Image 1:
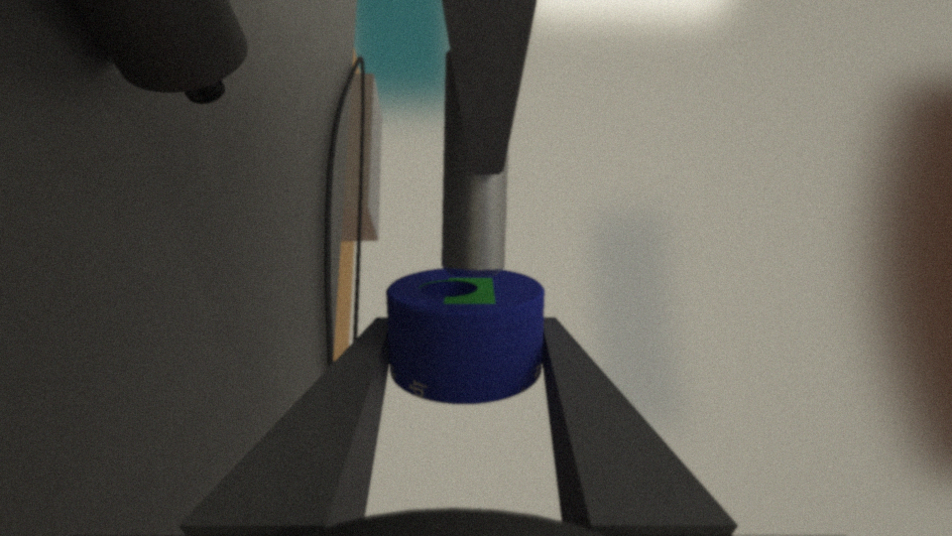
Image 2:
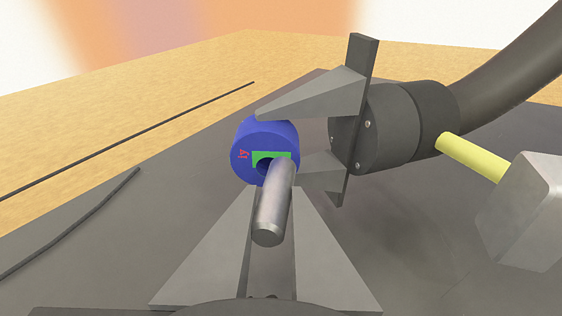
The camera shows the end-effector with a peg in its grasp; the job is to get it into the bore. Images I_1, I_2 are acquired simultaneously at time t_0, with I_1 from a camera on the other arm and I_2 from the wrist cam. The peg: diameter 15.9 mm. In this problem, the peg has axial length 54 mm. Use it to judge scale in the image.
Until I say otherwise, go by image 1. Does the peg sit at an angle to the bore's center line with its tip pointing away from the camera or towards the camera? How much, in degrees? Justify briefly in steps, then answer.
If it were straight, the peg would be seen about 75° from end-on
It's seen about 83° from end-on
Its back end leans 83 - 75 = 8° away from the camera, so its tip points towards the camera
Final answer: towards, 8 degrees
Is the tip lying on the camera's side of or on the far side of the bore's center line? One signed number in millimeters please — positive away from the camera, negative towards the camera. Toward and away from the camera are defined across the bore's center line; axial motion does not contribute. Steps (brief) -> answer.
Image 1: tip at (472, 273), bore at (448, 287)
Image 2: tip at (283, 165), bore at (268, 167)
Let g be the gap along the axis, d the offset away from image 1's camera, and s the offset to the right in image 1
s ≈ 6.4 mm
In image 1 it looks 3.4 mm out along the axis: 0.96 g + 0.29 d - 0.01 s = 3.4
In image 2 it looks 8.7 mm across the axis (right is positive): -0.99 d - 0.11 s = 8.7
Solving: g = 6.5 mm, d = -9.5 mm
Final answer: -9.5
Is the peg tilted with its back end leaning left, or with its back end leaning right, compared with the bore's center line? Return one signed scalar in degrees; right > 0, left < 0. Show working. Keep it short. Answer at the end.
Tip at (472, 273)
20 mm back along its center line: (474, 193)
If it were straight, that would be at (472, 193)
The difference has a component of 2.8 px right
At about 4.11 px/mm, that's 2.8 / 4.11 = 0.7 mm
Its back end leans asin(0.7 / 20) = 2° that way, so its tip points left
Final answer: 2
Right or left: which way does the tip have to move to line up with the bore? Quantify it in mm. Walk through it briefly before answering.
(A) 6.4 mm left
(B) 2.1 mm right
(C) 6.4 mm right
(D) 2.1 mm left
Tip at (472, 273), bore at (448, 287)
Gap along the axis ≈ 6.4 mm
Pushed straight in, it lands at (472, 298)
Its miss has a component of 24.1 px right
Scale that way ≈ 3.78 px/mm
Offset = 24.1 / 3.78 = 6.4 mm
Final answer: A
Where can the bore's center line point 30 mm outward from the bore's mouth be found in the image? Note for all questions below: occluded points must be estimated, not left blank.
(446, 176)
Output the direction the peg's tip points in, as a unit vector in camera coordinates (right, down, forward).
[-0.03, 0.99, 0.11]
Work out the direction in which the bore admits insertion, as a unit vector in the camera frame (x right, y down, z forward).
[0.00, 0.97, 0.25]
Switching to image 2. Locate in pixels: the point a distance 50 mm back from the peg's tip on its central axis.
(267, 231)
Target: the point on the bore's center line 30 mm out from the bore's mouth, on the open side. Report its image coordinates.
(265, 201)
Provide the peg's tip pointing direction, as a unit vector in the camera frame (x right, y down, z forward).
[0.15, -0.55, 0.82]
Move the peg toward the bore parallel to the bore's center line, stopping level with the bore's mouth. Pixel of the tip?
(283, 159)
